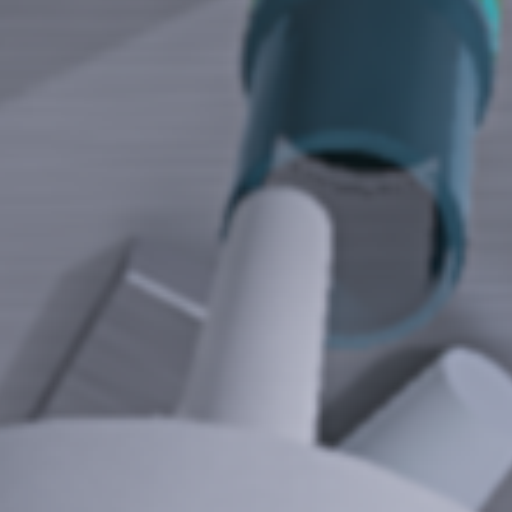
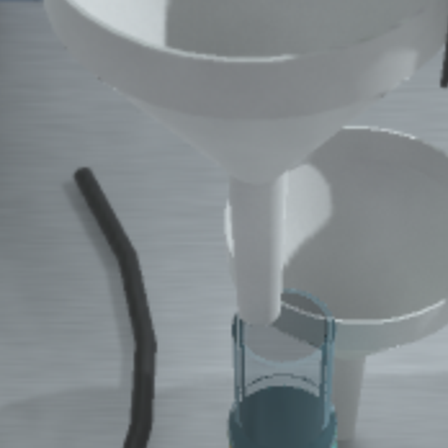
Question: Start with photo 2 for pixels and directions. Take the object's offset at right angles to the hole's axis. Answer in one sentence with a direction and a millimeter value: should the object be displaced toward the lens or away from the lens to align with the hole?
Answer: It should be displaced 2.6 mm toward the lens.
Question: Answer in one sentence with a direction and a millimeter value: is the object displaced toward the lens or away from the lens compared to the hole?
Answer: It is displaced 2.6 mm away from the lens.
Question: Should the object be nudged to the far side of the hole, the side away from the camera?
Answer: No
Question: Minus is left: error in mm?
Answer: -5.1 mm
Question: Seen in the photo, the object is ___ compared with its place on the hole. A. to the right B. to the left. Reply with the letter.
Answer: B
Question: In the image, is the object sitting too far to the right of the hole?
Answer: No
